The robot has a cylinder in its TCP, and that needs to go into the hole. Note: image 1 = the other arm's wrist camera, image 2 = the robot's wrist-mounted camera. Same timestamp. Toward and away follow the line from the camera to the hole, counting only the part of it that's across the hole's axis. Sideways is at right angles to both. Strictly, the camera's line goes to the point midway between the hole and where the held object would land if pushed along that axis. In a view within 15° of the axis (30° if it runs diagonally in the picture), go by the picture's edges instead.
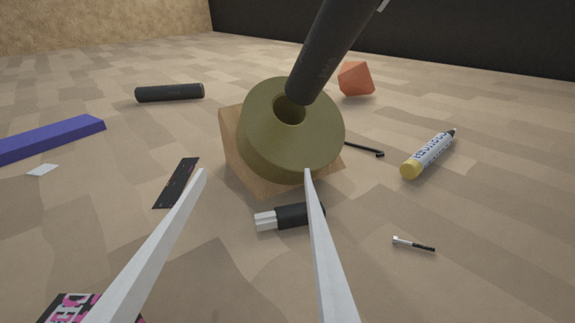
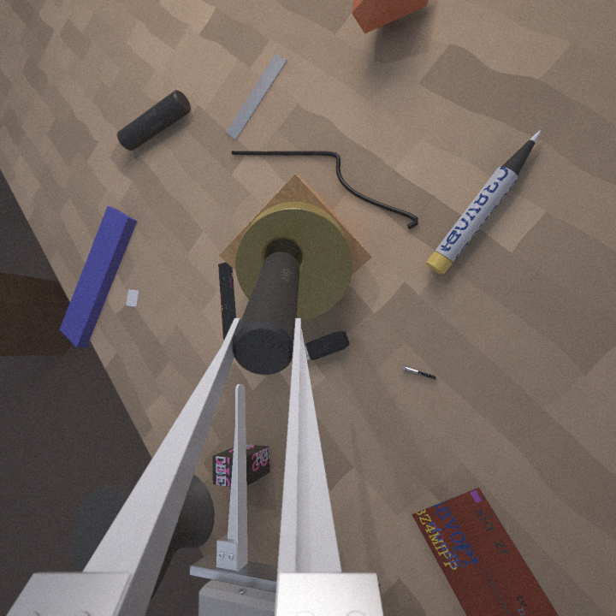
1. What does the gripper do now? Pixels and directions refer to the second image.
It's lined up and straight, so slide it straight in.
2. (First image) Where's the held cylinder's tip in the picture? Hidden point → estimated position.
(299, 92)
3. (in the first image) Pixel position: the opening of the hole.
(290, 108)
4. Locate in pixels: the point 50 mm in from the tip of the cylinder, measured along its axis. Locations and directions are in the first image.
(327, 43)
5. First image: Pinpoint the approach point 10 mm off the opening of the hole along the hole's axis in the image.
(294, 101)
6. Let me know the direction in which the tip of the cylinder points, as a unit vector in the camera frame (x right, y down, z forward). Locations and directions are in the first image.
[-0.29, 0.38, 0.88]
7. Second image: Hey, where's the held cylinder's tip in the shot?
(281, 269)
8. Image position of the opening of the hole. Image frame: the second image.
(283, 258)
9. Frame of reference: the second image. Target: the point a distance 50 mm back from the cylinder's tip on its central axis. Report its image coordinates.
(274, 297)
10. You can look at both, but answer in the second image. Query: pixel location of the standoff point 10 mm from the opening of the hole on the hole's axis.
(282, 262)
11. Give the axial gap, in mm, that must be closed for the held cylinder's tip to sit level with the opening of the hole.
23.3 mm
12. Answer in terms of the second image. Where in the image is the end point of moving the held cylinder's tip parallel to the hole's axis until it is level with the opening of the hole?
(283, 259)
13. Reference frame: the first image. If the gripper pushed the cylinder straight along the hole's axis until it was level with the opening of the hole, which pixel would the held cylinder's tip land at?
(290, 109)
